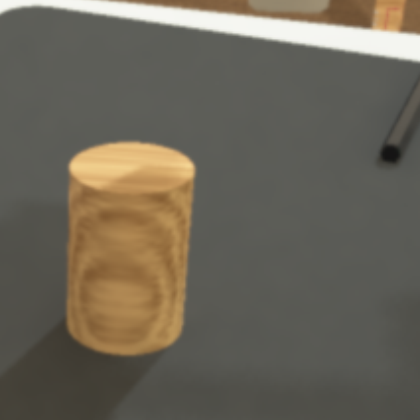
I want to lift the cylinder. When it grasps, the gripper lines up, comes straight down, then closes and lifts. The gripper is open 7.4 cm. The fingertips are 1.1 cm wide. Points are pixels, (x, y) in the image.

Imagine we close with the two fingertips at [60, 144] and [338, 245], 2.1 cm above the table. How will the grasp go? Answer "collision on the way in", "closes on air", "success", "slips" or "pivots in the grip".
closes on air
